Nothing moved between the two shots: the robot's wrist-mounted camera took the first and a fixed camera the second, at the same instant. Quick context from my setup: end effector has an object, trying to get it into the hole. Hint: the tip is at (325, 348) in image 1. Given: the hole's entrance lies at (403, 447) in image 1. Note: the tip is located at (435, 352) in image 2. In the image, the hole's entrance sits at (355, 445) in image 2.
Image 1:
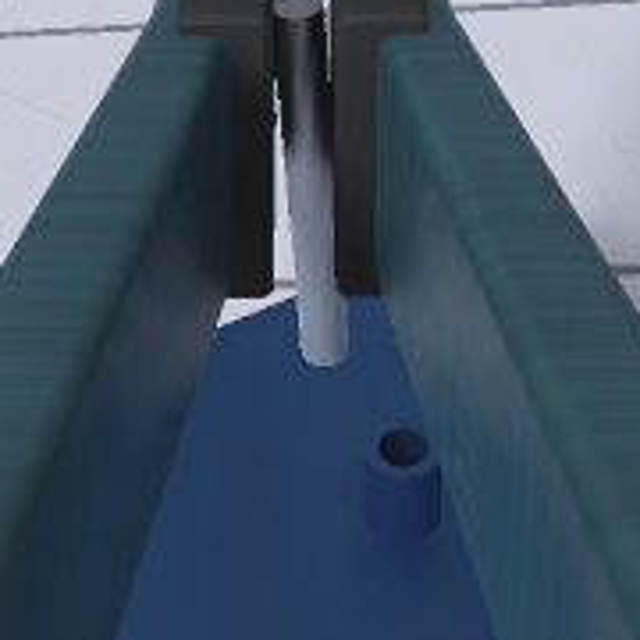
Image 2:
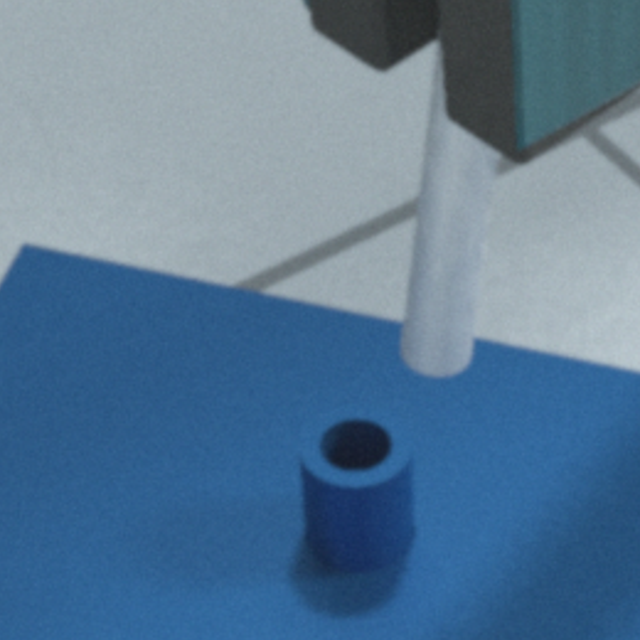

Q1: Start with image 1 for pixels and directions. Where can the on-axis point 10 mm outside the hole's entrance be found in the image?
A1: (403, 366)
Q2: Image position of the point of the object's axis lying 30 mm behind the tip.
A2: (304, 96)
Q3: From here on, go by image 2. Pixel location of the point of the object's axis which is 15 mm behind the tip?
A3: (460, 160)
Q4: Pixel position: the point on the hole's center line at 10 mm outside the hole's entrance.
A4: (350, 334)
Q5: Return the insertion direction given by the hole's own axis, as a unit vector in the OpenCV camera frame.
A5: [0.06, 0.74, 0.67]
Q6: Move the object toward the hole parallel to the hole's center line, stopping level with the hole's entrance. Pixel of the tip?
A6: (438, 498)
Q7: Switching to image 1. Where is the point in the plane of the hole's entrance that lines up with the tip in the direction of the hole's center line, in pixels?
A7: (326, 454)
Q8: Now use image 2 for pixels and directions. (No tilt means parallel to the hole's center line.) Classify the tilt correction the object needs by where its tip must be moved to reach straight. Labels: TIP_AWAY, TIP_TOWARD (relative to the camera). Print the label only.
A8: TIP_AWAY
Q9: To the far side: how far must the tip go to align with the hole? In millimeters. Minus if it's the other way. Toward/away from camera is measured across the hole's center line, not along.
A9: +5
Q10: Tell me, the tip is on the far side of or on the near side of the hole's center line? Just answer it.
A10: near side
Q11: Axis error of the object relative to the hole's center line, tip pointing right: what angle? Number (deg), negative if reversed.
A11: -6
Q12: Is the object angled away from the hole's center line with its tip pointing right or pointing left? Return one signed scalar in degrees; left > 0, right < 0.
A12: +6
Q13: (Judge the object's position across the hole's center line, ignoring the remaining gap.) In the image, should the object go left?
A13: Yes
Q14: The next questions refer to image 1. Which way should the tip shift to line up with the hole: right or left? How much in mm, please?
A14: right, 7 mm
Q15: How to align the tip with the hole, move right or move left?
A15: right
